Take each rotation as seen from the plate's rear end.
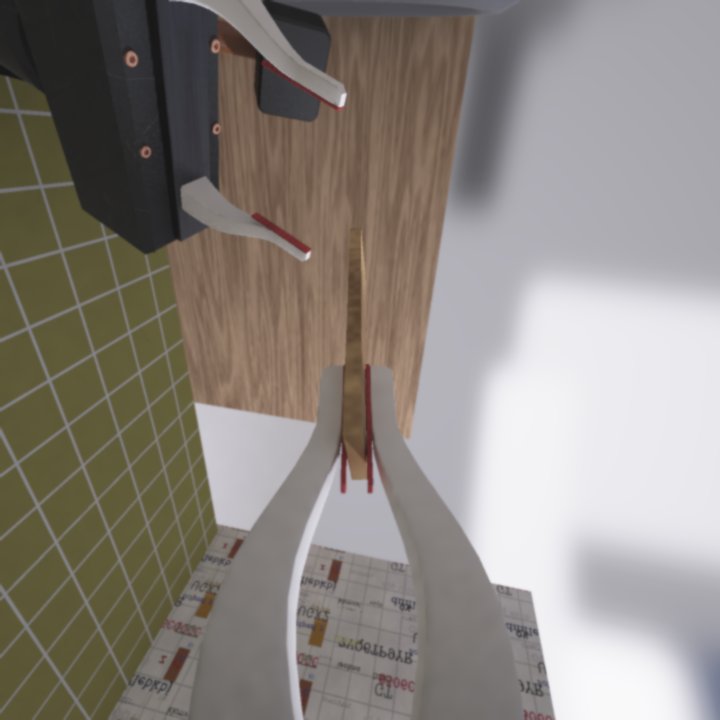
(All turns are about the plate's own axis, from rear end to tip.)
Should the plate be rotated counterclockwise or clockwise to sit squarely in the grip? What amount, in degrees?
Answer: clockwise, 6°

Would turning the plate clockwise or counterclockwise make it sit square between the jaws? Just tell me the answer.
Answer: clockwise
